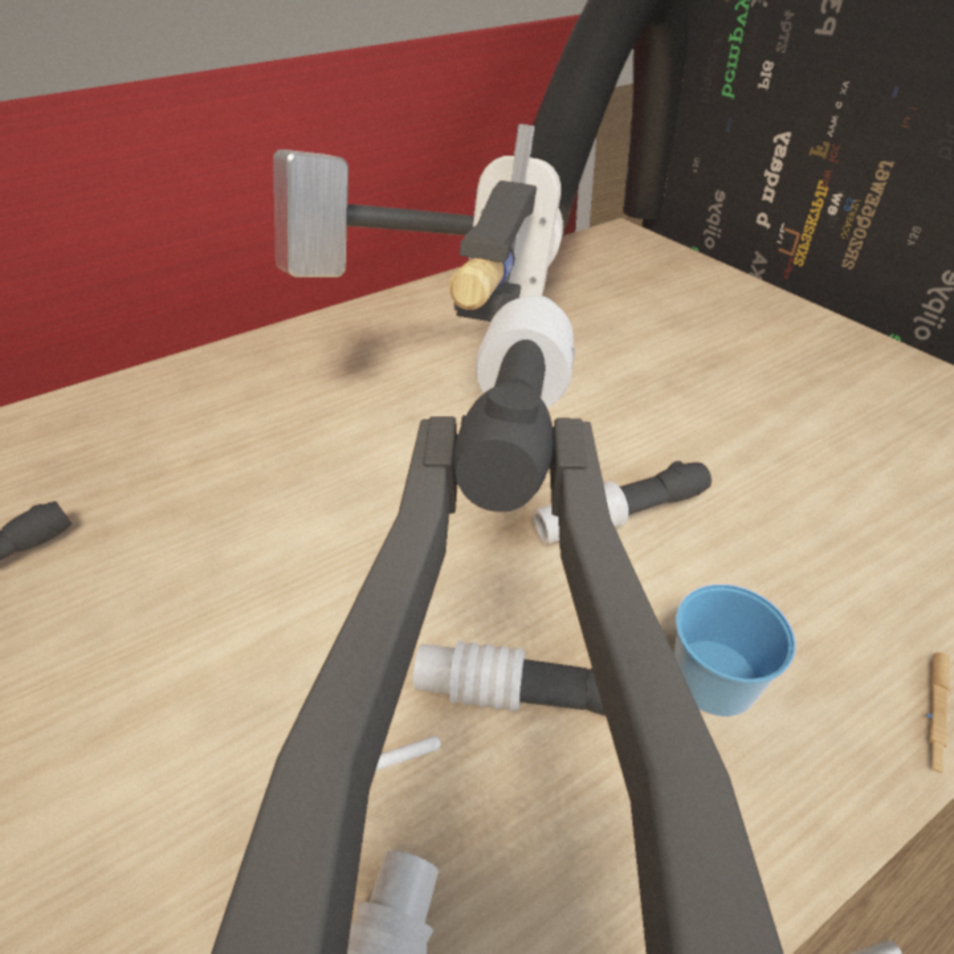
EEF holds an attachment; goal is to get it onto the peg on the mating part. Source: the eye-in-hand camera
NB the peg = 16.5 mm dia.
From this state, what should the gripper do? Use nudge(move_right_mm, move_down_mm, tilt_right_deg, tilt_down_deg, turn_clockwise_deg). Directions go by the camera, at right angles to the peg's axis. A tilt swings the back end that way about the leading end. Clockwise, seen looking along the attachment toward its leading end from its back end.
nudge(-26.5, -12.7, 0, -3, 0)
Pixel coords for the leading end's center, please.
[533, 324]
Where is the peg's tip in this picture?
[468, 289]
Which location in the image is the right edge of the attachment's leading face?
[563, 325]
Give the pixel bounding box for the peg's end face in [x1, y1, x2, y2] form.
[452, 273, 483, 305]
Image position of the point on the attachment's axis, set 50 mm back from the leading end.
[523, 368]
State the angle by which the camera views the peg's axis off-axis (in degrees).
14 degrees
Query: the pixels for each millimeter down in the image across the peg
2.6
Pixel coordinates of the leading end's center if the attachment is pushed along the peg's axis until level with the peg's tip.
[533, 324]
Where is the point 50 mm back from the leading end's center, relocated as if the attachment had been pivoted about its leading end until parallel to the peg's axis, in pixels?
[522, 359]
